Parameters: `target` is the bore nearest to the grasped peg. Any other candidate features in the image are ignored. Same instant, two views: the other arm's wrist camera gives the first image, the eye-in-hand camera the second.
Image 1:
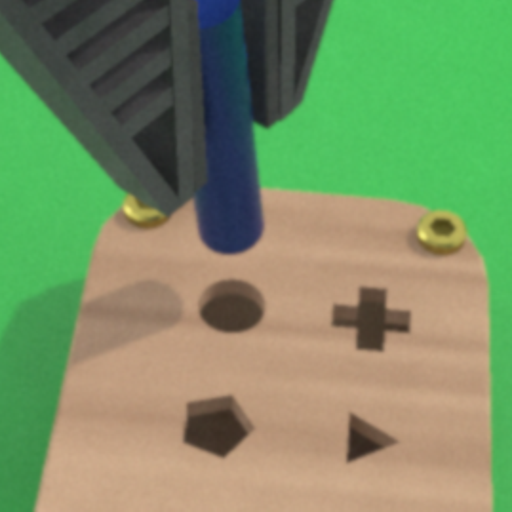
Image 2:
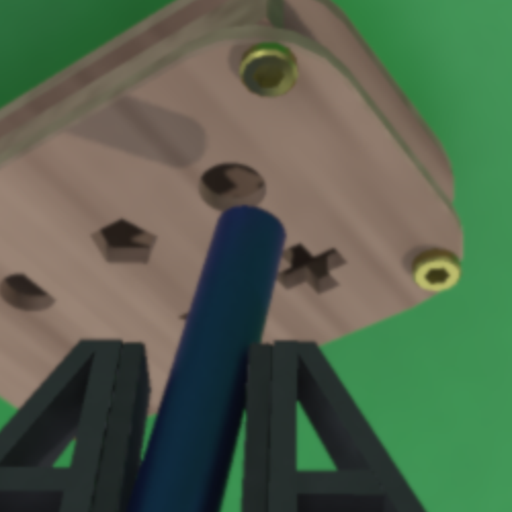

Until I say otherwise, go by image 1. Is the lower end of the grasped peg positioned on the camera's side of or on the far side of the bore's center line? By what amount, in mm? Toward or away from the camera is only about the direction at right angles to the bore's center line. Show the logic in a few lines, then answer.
Image 1: tip at (231, 226), bore at (231, 305)
Image 2: tip at (251, 231), bore at (232, 188)
Let g be the gap along the axis, d the offset away from image 1's camera, and s the offset to the right in image 1
s ≈ -0.4 mm
In image 1 it looks 8.5 mm out along the axis: 0.62 g + 0.78 d = 8.5
In image 2 it looks 4.2 mm out along the axis: 0.67 g - 0.51 d + 0.53 s = 4.2
Solving: g = 9.3 mm, d = 3.5 mm
So: Far side, 3.5 mm
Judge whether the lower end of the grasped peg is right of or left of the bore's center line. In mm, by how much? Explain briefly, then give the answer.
Tip at (231, 226), bore at (231, 305)
Gap along the axis ≈ 9.3 mm
Pushed straight in, it lands at (229, 281)
Its miss has a component of 3.4 px left
Scale that way ≈ 8.9 px/mm
Offset = 3.4 / 8.9 = 0.4 mm
So: Left, 0.4 mm
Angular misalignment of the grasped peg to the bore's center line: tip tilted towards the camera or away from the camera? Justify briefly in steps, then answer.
If it were straight, the grasped peg would be seen about 41° from end-on
It's seen about 34° from end-on
Its tail end leans 41 - 34 = 7° towards the camera, so its tip points away from the camera
So: Away
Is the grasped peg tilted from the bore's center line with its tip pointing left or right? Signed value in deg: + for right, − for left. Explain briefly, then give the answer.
Tip at (231, 226)
30 mm back along its center line: (207, 50)
If it were straight, that would be at (238, 23)
The difference has a component of 29.6 px left
At about 10.36 px/mm, that's 29.6 / 10.36 = 2.9 mm
Its tail end leans asin(2.9 / 30) = 6° that way, so its tip points right
So: 6
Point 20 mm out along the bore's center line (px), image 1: (236, 184)
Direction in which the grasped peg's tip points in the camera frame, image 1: [0.04, 0.67, 0.74]
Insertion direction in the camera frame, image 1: [-0.05, 0.75, 0.65]
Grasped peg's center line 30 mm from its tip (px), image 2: (180, 489)
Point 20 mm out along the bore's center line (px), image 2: (221, 328)
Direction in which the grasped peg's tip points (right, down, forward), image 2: [0.17, -0.68, 0.72]
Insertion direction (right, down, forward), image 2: [0.02, -0.68, 0.73]
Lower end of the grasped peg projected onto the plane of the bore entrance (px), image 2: (254, 171)
